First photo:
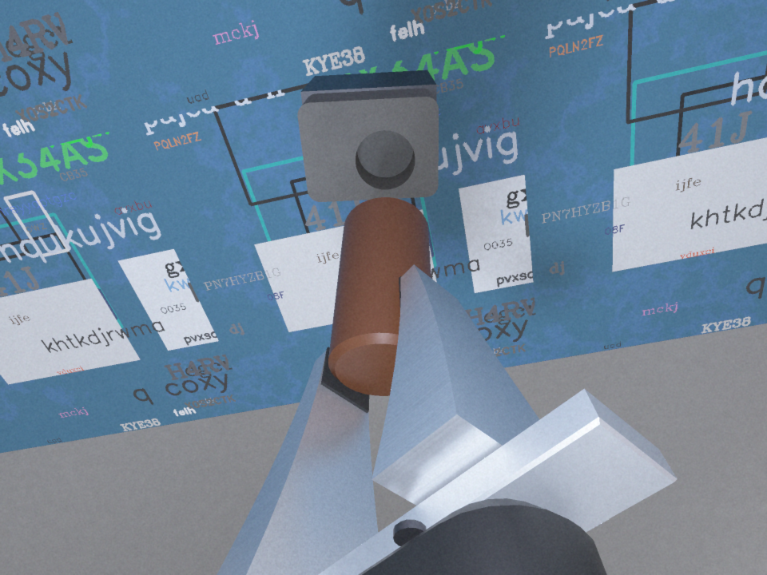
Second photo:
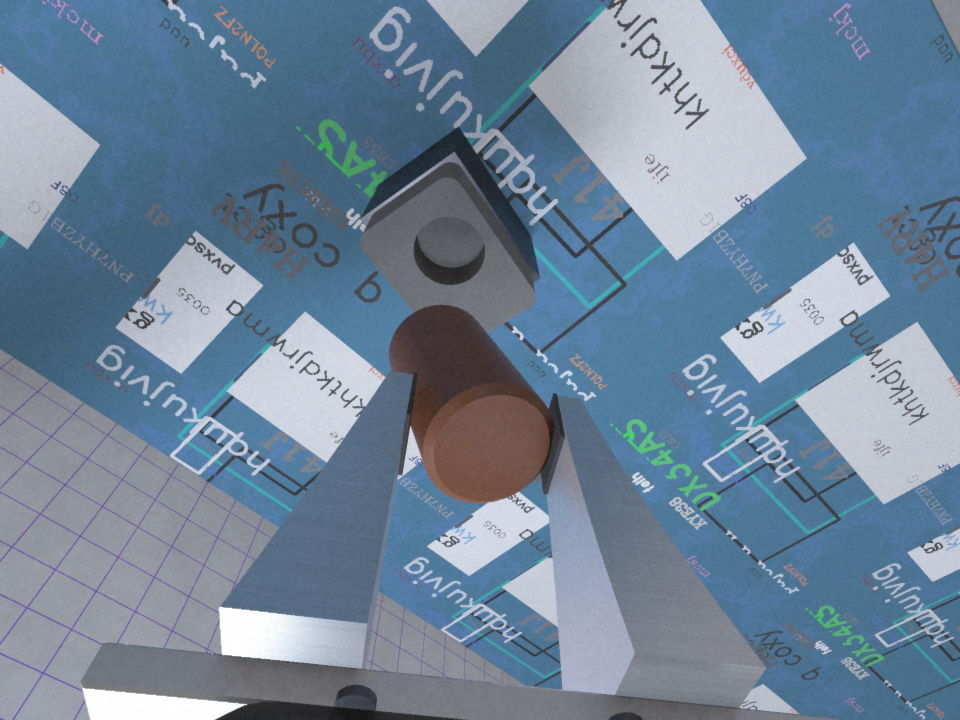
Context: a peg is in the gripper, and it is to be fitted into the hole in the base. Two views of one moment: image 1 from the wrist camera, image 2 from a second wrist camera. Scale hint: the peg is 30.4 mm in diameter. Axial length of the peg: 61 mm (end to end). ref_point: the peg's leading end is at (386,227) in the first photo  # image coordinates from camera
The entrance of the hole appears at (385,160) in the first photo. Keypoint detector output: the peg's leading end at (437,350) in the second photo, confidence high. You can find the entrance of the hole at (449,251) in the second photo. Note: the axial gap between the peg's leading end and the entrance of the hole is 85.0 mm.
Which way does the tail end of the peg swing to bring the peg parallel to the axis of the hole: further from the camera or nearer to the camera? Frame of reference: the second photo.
Further

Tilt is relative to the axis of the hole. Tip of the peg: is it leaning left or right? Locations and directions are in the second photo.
Left.

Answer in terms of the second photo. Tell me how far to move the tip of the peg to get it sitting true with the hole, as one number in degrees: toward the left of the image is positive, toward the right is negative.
-14°
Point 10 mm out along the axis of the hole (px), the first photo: (385,166)
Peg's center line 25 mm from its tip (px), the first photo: (384,277)
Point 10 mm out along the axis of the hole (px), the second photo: (448,260)
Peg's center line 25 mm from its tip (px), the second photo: (455,383)
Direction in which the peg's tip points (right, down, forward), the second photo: [-0.26, -0.37, 0.89]
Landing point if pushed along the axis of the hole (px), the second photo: (449,251)
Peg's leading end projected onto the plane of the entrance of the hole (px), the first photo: (385,161)
